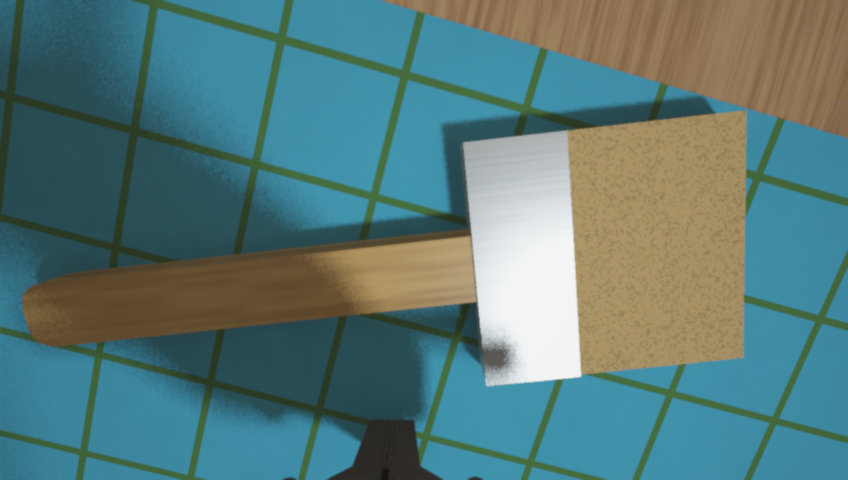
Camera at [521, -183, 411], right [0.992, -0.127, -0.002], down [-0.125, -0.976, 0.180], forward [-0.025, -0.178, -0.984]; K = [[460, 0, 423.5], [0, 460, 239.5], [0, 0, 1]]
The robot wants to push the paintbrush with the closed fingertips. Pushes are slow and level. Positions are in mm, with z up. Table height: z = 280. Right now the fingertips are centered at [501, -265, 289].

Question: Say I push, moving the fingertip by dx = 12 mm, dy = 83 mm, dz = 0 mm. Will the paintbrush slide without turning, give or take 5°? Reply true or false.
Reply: false

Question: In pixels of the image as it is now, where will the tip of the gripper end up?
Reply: [392, 156]

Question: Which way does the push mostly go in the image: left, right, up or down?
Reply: up

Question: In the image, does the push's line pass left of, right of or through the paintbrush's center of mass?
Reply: Left of it
